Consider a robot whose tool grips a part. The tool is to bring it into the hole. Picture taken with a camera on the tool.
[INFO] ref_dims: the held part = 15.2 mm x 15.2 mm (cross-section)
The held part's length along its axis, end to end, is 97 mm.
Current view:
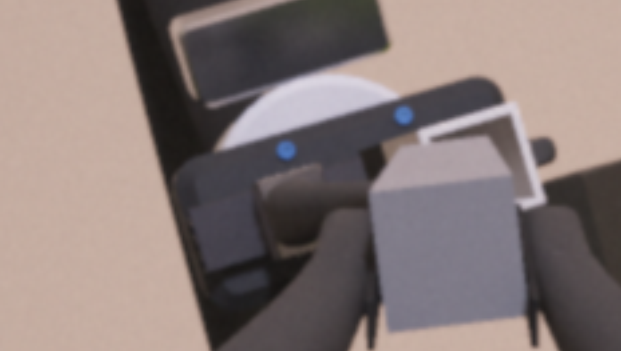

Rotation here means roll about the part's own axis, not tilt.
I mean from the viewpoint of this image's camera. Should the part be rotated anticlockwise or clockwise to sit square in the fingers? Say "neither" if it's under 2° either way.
clockwise
